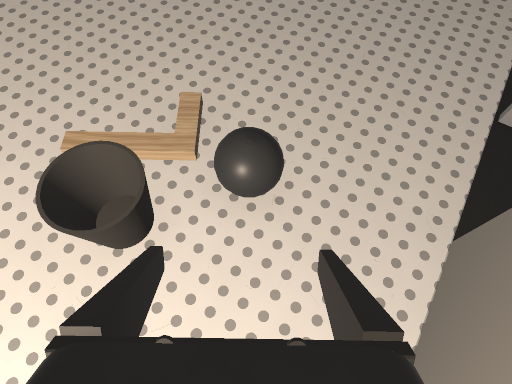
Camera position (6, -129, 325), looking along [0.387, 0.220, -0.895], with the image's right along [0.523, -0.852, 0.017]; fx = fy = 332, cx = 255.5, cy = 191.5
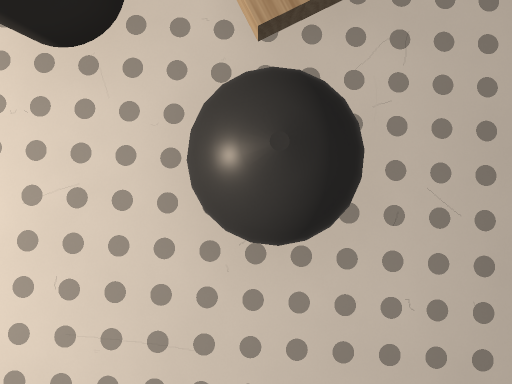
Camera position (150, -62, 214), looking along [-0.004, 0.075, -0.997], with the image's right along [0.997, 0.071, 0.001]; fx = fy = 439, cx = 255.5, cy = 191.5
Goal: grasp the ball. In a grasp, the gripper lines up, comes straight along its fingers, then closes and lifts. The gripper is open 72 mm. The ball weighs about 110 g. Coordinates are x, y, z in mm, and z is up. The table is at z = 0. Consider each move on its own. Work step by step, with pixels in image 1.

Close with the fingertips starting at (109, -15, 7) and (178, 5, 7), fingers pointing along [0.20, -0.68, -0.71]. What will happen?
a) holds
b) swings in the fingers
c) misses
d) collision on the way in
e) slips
Open fingertips: (210, 200) and (230, 146)
Their height above the table: 7 mm
Way in: a finger hits the cup at (111, 145).
Answer: d

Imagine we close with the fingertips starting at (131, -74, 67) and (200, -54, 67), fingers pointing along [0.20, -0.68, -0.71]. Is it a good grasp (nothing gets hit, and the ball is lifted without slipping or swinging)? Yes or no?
Open fingertips: (272, 184) and (290, 121)
Their height above the table: 67 mm
Way in: clear.
Between the pads: nothing. They close 3 mm to the side of it.
Answer: No
